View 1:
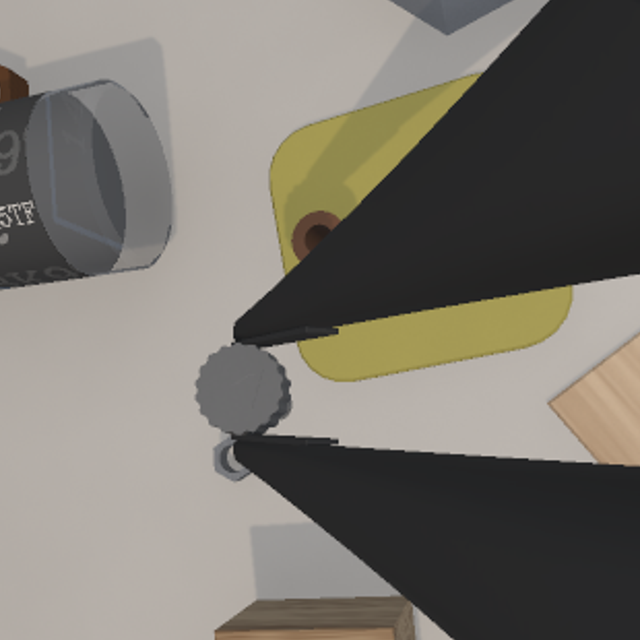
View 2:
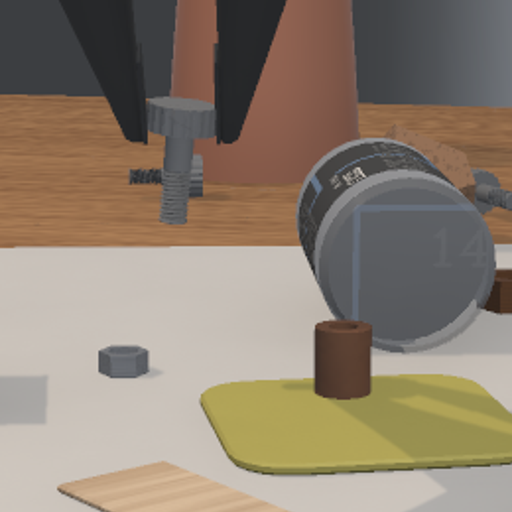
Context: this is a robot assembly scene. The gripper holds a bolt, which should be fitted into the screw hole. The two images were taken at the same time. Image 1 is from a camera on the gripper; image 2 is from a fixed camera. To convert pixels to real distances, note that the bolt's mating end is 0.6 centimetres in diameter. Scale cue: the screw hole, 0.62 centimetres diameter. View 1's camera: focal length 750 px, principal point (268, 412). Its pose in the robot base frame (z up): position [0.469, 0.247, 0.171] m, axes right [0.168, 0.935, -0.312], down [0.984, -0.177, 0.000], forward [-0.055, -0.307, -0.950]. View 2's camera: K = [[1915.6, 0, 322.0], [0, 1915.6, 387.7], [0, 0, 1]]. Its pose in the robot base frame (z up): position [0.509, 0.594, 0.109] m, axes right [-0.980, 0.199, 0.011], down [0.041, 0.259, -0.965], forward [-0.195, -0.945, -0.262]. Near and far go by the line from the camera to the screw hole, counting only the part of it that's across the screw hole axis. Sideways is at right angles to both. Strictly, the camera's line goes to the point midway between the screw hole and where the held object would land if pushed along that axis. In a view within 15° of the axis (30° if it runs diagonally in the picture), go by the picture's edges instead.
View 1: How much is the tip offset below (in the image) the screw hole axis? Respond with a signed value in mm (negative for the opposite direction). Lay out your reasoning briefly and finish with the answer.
Tip at (277, 405), screw hole at (318, 239)
Gap along the axis ≈ 21.4 mm
Pushed straight in, it lands at (307, 406)
Its miss has a component of 157.2 px down in the image
Scale that way ≈ 4.75 px/mm
Offset = 157.2 / 4.75 = 33.1 mm
Answer: 33.1
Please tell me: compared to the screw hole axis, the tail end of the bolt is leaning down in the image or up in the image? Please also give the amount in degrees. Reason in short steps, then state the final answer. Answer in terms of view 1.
Tip at (277, 405)
20 mm back along its center line: (246, 391)
If it were straight, that would be at (239, 404)
The difference has a component of 13.8 px up in the image
At about 6.19 px/mm, that's 13.8 / 6.19 = 2.2 mm
Its tail end leans asin(2.2 / 20) = 6° that way, so its tip points down in the image
Answer: Up, 6°
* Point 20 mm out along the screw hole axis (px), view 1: (291, 215)
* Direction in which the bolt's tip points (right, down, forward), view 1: [0.26, 0.10, 0.96]
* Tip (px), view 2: (172, 221)
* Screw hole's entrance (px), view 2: (343, 326)
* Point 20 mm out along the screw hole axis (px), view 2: (344, 231)
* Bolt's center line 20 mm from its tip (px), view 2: (181, 125)
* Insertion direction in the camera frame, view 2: [-0.01, 0.97, 0.26]
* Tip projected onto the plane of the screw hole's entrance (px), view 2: (173, 322)
